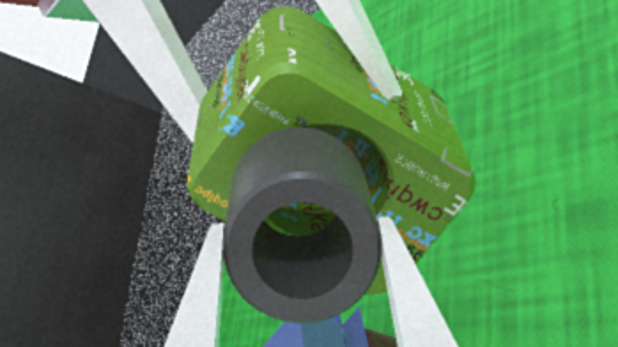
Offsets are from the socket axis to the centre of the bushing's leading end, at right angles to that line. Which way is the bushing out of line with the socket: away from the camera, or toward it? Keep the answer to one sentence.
It is out of line toward the camera.

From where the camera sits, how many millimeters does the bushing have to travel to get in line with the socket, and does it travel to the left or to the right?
4.9 mm, to the right

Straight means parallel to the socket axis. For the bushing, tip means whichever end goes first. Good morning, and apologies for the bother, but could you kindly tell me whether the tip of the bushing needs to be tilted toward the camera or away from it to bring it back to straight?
Toward

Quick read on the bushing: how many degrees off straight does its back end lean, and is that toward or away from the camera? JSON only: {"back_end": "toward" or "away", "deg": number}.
{"back_end": "toward", "deg": 11}

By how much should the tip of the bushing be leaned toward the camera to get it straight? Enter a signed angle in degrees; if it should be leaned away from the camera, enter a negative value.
11°
